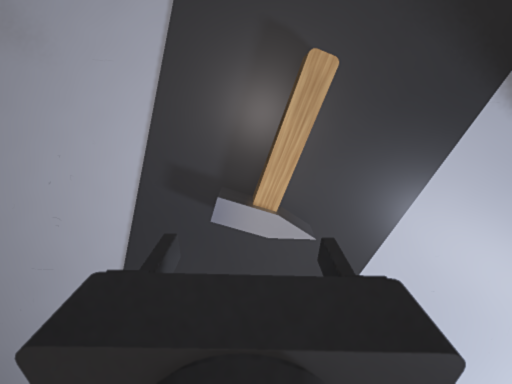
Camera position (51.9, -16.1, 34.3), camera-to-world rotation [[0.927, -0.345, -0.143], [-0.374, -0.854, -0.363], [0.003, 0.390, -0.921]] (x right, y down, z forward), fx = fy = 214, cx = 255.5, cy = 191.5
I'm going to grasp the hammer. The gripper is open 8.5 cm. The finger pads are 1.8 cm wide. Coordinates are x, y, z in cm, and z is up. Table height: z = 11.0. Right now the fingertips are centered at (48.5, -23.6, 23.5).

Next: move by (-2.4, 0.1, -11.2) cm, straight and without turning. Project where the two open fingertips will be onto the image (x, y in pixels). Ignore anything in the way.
(193, 188) and (270, 190)

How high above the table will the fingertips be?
1.3 cm

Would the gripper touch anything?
Yes.

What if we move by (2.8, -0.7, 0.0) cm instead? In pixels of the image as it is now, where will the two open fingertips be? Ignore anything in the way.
(226, 239) and (365, 242)

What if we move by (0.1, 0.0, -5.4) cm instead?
(202, 204) and (302, 207)
